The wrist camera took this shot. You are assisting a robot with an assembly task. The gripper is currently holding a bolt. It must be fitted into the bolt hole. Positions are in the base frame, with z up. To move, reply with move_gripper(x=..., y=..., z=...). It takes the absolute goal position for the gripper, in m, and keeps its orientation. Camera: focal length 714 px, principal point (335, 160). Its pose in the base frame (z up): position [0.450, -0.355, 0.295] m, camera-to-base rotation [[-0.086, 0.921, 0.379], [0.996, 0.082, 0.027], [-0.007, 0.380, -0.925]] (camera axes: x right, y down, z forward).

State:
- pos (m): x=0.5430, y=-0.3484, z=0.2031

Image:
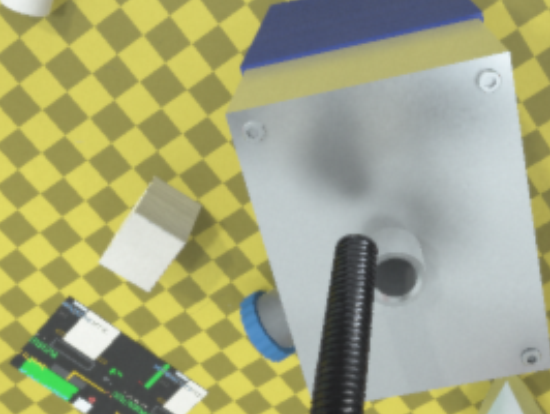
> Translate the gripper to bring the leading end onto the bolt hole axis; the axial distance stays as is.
move_gripper(x=0.5537, y=-0.3381, z=0.2031)
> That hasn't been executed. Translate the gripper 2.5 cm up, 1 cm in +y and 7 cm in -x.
move_gripper(x=0.4730, y=-0.3384, z=0.2281)
